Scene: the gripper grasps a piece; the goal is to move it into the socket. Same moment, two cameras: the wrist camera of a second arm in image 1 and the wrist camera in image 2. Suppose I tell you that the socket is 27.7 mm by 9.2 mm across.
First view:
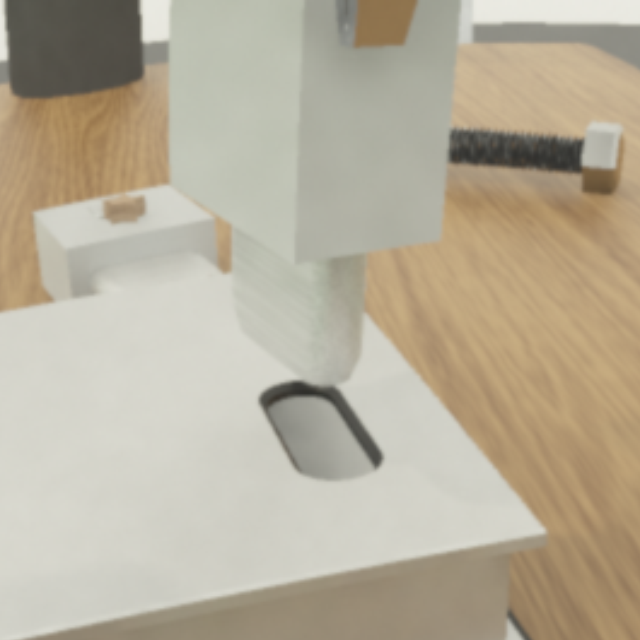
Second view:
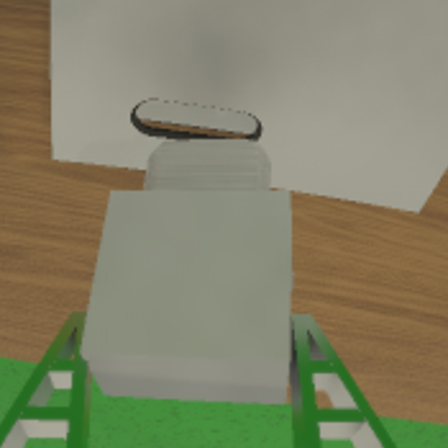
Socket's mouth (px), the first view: (317, 426)
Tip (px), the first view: (293, 350)
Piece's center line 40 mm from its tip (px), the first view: (303, 37)
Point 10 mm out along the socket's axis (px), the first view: (314, 355)
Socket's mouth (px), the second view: (196, 124)
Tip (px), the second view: (209, 149)
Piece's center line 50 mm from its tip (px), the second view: (189, 369)
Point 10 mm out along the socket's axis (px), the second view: (195, 155)
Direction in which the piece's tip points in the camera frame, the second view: [0.12, -0.87, 0.47]
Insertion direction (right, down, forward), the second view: [0.08, -0.85, 0.52]
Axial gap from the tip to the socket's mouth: 10 mm
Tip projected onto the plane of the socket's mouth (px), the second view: (210, 119)
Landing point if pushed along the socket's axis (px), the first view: (297, 419)

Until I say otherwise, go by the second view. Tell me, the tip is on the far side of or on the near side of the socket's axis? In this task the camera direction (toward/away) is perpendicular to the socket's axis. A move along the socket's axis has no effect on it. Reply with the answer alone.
Near side

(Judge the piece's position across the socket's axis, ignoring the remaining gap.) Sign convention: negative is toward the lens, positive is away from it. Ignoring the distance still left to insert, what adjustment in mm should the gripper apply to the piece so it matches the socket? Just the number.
2

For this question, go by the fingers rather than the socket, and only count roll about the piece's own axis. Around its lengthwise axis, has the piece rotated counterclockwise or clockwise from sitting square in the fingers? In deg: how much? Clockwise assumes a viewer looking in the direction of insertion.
Counterclockwise, 8 deg

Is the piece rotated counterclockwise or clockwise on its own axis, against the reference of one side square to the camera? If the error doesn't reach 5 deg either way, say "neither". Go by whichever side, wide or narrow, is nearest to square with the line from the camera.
Counterclockwise

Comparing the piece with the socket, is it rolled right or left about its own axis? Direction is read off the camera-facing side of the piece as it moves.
Left

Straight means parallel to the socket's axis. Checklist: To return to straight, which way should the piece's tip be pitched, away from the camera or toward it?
The tip should be pitched 3° away from the camera.

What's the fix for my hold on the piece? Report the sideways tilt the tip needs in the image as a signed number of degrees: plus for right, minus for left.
-2°

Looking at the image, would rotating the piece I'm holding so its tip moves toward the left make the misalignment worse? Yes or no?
No

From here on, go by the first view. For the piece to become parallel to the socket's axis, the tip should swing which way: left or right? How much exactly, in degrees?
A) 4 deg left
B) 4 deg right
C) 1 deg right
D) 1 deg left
B

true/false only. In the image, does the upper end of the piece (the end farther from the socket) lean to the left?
false
